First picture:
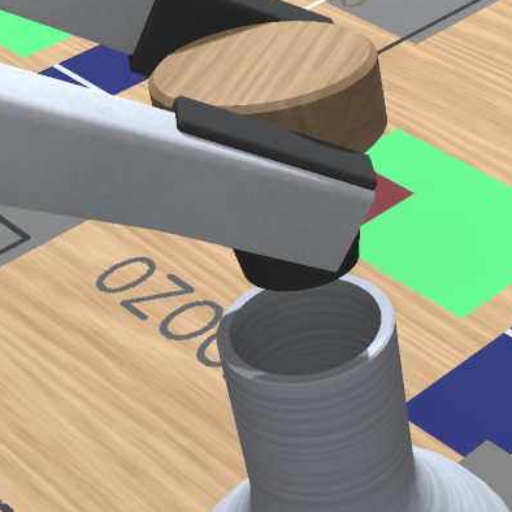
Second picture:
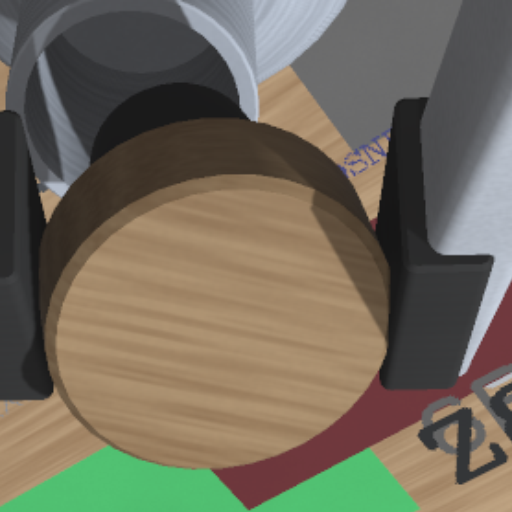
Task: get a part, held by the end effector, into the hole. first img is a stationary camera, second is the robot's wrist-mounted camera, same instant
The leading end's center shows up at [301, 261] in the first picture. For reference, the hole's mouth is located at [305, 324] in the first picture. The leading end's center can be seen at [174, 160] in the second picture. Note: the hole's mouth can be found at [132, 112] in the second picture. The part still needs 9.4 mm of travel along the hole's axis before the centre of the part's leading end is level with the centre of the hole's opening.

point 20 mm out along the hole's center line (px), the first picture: [287, 228]
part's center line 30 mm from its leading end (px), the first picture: [268, 93]
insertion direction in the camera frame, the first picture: [0.03, 0.76, 0.65]
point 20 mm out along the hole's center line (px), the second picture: [127, 202]
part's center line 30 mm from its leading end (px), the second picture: [215, 307]
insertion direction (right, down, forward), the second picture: [0.00, -0.67, 0.74]
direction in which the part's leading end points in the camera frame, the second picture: [-0.15, -0.65, 0.74]
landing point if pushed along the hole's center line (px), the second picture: [175, 120]
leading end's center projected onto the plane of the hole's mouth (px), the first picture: [309, 304]
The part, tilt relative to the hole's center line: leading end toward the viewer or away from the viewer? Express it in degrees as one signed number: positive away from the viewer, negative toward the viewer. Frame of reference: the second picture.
1.3
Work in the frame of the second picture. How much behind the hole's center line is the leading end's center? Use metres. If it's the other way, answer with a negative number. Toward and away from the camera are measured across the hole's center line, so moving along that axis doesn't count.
0.0008
